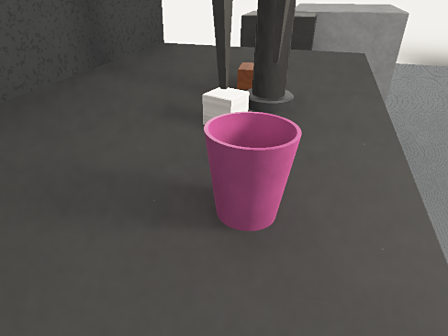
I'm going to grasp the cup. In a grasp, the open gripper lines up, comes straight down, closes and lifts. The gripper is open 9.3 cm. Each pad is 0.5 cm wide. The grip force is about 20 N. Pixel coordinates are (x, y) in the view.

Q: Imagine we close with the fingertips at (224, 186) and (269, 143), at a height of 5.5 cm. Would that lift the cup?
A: Yes
